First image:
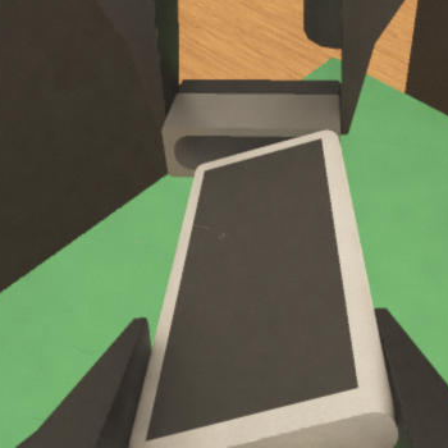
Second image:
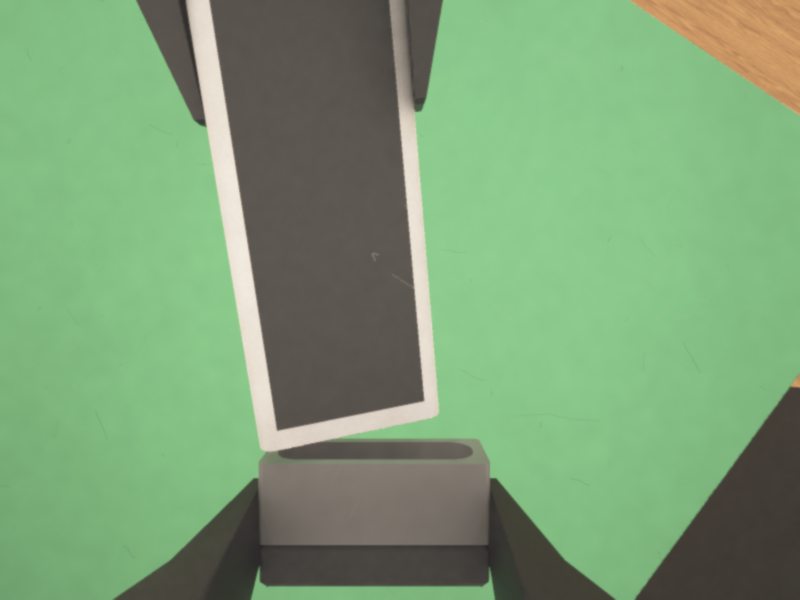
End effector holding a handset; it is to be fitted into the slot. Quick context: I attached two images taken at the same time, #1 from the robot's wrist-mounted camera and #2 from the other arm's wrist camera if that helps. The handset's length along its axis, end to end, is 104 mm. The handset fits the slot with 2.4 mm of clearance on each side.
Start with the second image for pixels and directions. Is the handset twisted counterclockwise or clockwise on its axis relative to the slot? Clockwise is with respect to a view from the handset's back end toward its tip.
counterclockwise
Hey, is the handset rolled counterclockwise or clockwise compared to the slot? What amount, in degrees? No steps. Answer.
15 deg counterclockwise
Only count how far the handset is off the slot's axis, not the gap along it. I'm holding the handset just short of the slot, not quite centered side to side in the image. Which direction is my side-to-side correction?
Rightward.
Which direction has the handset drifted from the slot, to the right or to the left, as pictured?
It has drifted to the left.
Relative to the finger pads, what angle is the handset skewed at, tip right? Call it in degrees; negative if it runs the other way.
0
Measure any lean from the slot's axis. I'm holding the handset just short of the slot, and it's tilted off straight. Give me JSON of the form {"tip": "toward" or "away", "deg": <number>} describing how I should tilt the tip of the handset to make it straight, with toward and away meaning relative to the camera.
{"tip": "toward", "deg": 10}
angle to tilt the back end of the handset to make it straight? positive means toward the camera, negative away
-10°
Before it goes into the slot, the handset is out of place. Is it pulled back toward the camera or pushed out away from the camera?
Pulled back
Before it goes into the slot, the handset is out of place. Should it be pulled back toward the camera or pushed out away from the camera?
Pushed out
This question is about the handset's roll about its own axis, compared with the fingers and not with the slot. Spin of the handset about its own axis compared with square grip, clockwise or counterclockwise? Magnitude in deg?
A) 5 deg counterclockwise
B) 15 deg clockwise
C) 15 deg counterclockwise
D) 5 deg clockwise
C
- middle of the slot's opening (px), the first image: x=252, y=153
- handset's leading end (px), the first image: x=267, y=159
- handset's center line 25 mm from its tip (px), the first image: x=266, y=202
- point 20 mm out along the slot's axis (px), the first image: x=244, y=195
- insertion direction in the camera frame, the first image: [0.06, -0.49, 0.87]
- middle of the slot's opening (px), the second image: x=375, y=450
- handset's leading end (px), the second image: x=352, y=426
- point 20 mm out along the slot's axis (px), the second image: x=375, y=374
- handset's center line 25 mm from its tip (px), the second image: x=340, y=333
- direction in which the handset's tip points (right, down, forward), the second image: [0.09, 0.97, 0.22]
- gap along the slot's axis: 7.2 mm
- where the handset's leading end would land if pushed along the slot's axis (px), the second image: x=352, y=454
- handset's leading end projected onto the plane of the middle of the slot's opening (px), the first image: x=269, y=145
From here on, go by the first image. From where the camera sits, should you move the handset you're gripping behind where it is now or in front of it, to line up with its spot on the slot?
Behind
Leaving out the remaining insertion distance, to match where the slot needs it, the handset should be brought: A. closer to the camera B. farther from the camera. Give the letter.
B
